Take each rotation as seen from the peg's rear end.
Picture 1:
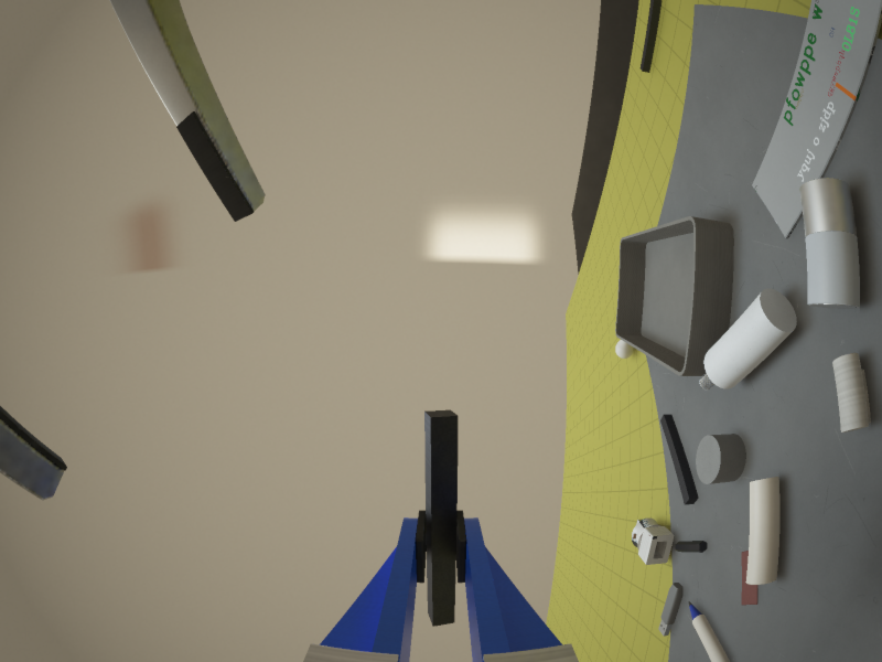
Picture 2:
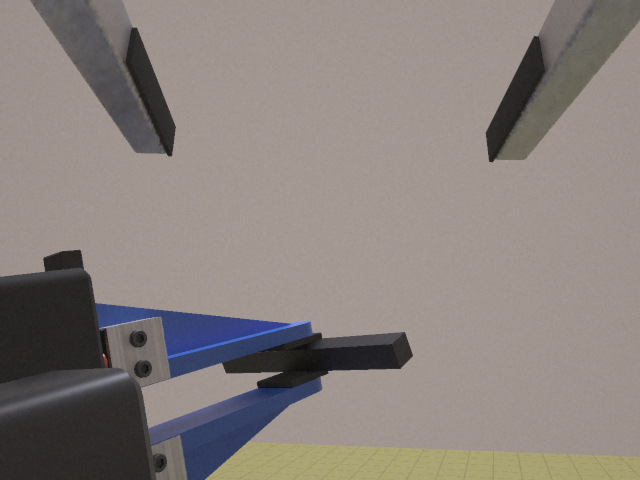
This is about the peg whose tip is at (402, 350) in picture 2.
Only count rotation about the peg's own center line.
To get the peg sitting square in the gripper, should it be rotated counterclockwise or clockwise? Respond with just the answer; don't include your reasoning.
counterclockwise
